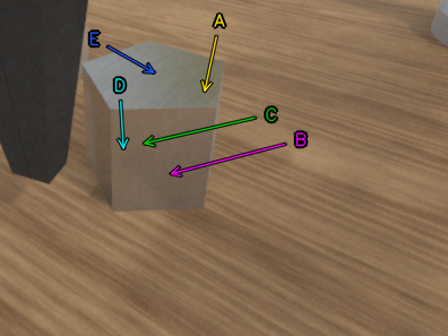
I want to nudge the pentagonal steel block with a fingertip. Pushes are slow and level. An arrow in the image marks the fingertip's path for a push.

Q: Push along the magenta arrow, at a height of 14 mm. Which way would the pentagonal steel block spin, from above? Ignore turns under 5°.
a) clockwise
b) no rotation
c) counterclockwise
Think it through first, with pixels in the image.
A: The push goes from [285, 144] to [171, 173].
In the image, it goes mostly left.
The center of mass is at [154, 124]. Projected to the push's height, it's at [153, 140].
The push's line passes below the center of mass.
Pushing left, below the center of mass, turns it clockwise.
Answer: a
